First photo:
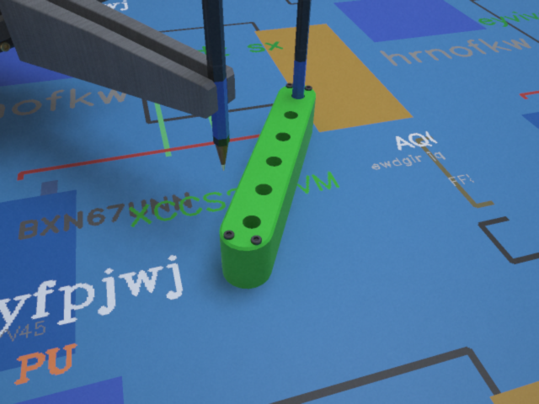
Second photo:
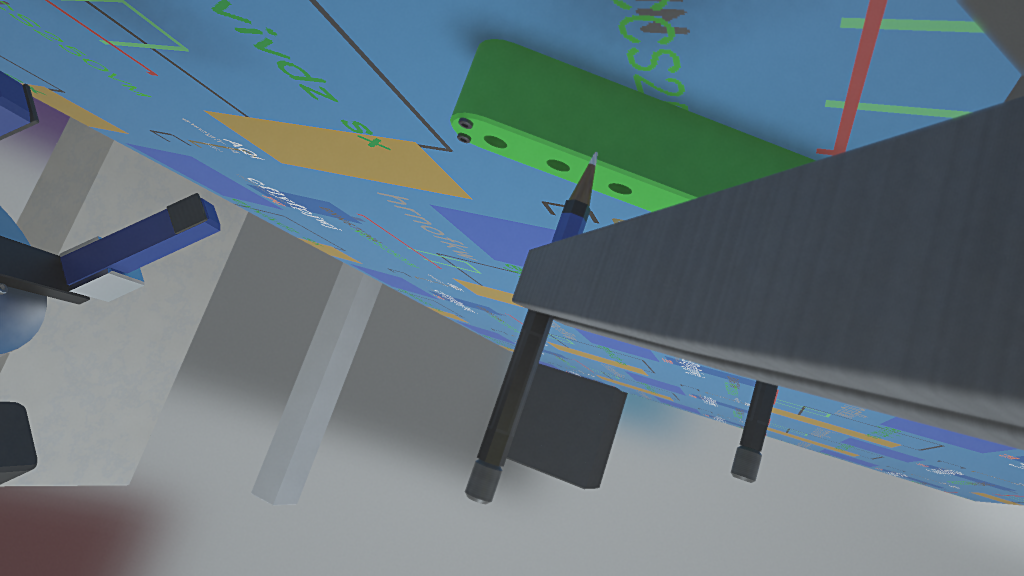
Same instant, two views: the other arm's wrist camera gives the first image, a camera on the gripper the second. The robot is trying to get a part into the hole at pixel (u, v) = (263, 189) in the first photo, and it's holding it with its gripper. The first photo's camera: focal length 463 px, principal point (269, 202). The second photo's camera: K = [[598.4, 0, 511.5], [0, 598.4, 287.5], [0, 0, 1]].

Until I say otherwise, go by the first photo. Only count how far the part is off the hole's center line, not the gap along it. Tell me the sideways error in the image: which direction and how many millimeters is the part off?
Left, 18 mm
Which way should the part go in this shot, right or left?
It should go right.
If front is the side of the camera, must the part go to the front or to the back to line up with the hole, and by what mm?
To the front, 13 mm.
